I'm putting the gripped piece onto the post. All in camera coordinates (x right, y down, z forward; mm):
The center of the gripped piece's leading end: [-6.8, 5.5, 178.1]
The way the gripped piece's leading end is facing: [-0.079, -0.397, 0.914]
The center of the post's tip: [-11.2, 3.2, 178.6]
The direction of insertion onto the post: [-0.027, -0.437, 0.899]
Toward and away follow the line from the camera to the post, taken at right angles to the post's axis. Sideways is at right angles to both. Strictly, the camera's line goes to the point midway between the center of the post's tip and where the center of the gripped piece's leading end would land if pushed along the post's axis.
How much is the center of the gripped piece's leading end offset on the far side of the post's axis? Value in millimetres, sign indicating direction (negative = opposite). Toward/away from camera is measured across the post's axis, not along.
2
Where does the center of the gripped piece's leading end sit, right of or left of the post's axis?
right
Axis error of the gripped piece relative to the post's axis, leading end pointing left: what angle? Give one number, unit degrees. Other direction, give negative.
3
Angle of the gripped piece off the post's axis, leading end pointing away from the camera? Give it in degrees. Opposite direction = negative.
3
